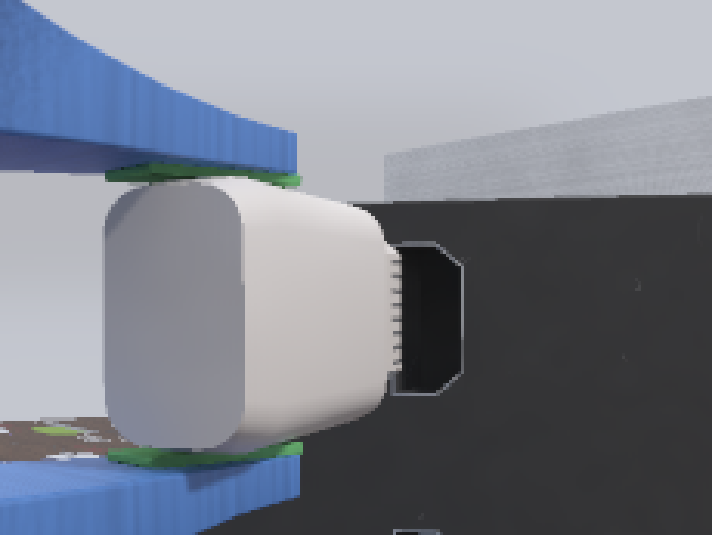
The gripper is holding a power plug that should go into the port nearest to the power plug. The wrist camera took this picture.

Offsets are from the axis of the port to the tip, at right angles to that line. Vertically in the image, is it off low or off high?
High

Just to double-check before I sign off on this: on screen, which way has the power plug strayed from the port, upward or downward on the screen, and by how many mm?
Upward, 0.9 mm

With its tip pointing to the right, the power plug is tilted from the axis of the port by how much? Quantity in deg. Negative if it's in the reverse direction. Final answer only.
0

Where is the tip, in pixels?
(365, 312)

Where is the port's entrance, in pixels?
(427, 319)

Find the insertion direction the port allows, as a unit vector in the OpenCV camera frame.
[0.26, 0.02, 0.97]

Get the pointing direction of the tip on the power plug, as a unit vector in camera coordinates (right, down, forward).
[0.26, 0.02, 0.97]

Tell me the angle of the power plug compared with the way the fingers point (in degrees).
30 degrees

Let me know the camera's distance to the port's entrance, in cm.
15.0 cm

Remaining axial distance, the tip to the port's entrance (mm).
Unclear from nearly end-on: probably 4 to 20 mm. A side view would settle it.

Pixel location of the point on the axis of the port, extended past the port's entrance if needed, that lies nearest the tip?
(391, 320)

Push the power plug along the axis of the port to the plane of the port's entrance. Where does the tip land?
(404, 312)

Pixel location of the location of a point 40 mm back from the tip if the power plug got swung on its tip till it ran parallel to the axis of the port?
(223, 312)

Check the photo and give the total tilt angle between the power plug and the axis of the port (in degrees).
0 degrees

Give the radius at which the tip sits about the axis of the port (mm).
3.1 mm
